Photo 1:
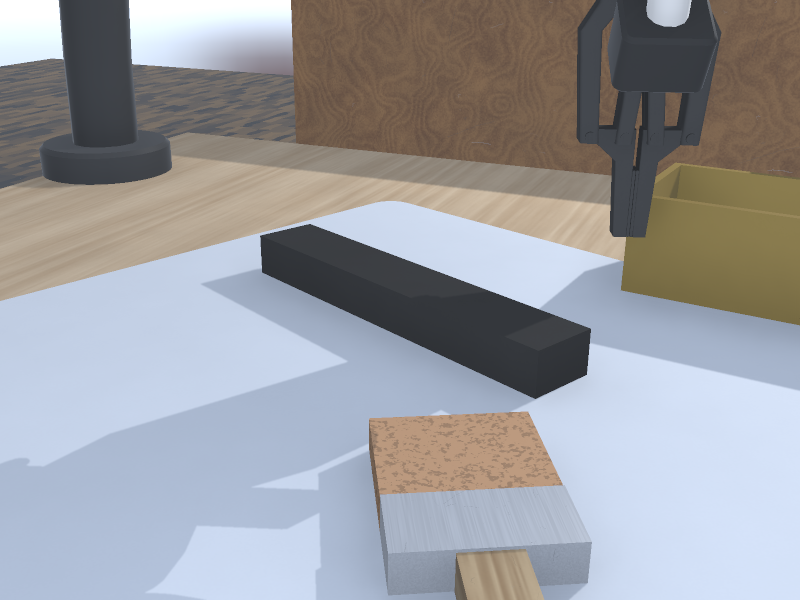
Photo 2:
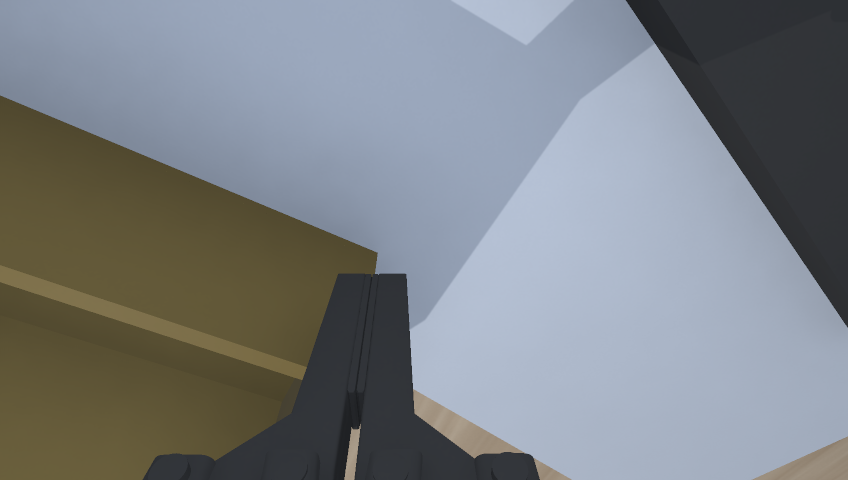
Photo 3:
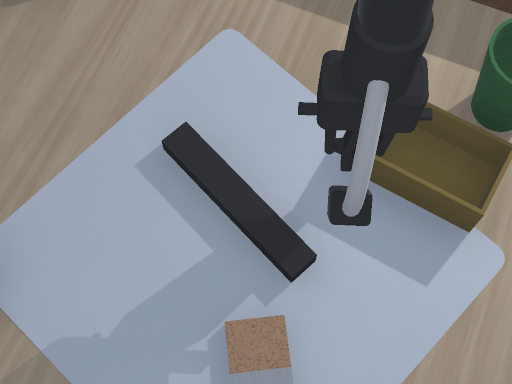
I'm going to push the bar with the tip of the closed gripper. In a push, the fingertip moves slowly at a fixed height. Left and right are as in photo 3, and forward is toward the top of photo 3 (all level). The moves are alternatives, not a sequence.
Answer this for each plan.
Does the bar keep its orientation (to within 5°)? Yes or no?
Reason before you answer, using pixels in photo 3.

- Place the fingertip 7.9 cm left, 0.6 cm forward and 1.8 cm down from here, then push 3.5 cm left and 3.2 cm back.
Center of mass: (237, 200)
Path: (261, 167) to (223, 199)
Looking along the push, its line passes 0.8 cm right of the center of mass.
Pushing on the right turns it counterclockwise.
Answer: No

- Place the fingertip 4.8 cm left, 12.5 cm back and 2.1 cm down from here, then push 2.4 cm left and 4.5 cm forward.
Center of mass: (237, 200)
Path: (297, 307) to (269, 257)
The line of the push goes through the center of mass.
That leaves almost no lever to turn it.
Answer: Yes

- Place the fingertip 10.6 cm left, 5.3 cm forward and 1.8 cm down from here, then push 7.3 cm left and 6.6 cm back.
Center of mass: (237, 200)
Path: (232, 122) to (153, 187)
Looking along the push, its line passes 6.0 cm right of the center of mass.
Pushing on the right turns it counterclockwise.
Answer: No

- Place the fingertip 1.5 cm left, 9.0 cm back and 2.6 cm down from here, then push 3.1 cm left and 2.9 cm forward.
Center of mass: (237, 200)
Path: (333, 270) to (297, 239)
Looking along the push, its line passes 1.1 cm right of the center of mass.
The fingertip meets that side 31° from head-on, so it slides along it, and the force ends up near the center of mass.
Answer: Yes

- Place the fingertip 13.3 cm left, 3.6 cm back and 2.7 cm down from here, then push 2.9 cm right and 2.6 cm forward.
Center of mass: (237, 200)
Path: (202, 213) to (234, 187)
Looking along the push, its line passes 1.3 cm left of the center of mass.
Pushing on the left turns it clockwise.
Answer: No
